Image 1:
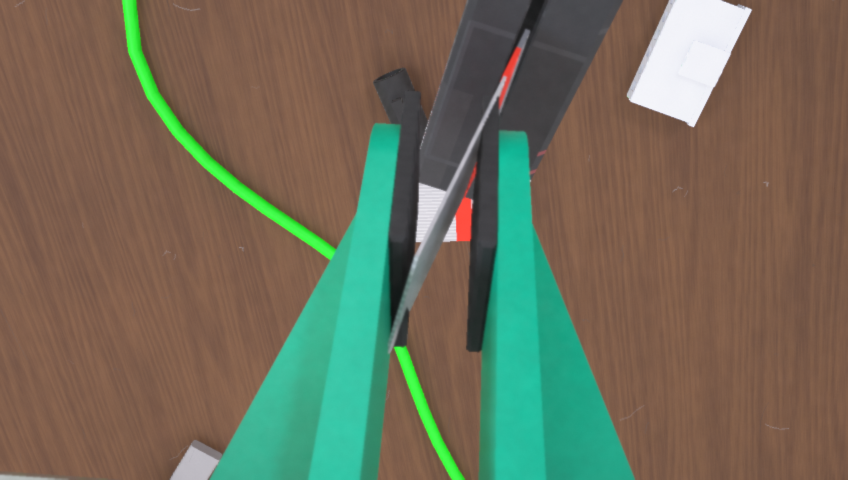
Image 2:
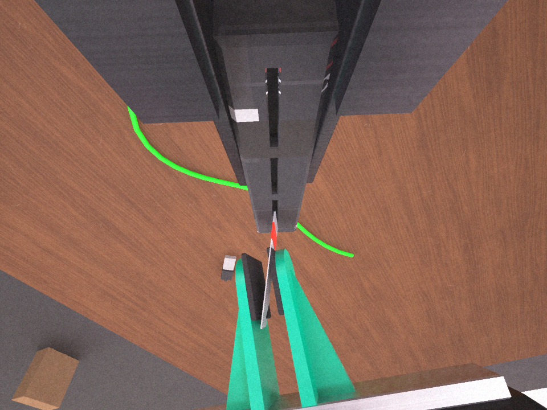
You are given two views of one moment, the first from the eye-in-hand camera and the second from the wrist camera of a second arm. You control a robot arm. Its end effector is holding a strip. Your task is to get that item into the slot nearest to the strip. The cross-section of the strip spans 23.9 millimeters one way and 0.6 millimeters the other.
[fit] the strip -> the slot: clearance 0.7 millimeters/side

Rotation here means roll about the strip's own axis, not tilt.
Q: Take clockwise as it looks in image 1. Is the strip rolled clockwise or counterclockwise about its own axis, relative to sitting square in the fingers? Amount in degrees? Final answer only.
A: clockwise, 10°

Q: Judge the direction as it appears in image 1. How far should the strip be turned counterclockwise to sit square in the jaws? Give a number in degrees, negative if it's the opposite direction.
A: 10
